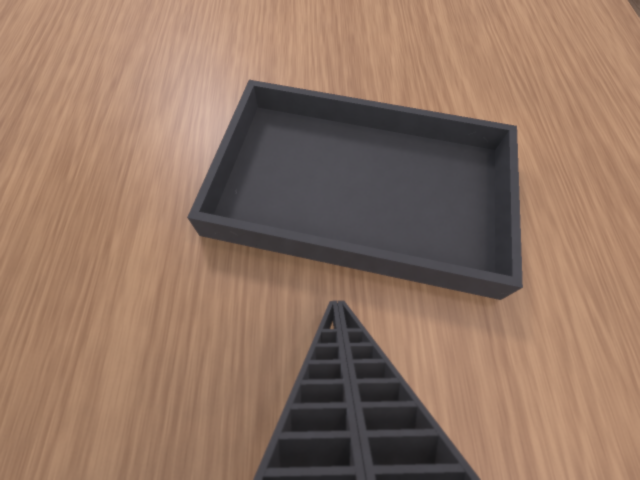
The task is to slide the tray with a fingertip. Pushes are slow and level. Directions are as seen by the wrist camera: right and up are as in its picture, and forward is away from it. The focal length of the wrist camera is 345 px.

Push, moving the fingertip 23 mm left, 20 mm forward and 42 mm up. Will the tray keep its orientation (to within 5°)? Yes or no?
No
